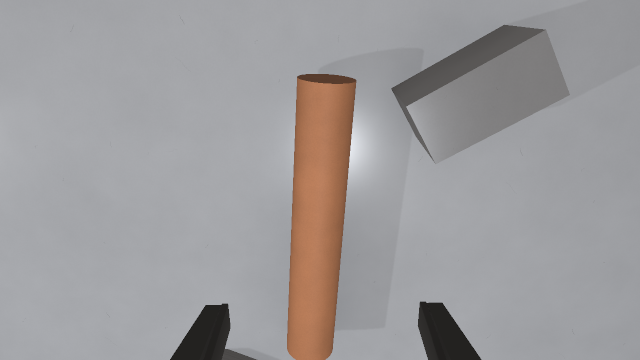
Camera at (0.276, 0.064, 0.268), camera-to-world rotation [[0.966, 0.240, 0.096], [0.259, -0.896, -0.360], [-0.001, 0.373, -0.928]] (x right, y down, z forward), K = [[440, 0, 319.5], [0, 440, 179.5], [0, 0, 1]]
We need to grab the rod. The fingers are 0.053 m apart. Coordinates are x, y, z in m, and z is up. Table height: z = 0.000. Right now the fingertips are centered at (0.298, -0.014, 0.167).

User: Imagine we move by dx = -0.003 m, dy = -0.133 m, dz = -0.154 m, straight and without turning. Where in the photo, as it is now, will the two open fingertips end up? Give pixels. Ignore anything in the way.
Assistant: (232, 319) and (306, 318)

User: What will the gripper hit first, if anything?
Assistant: The rod
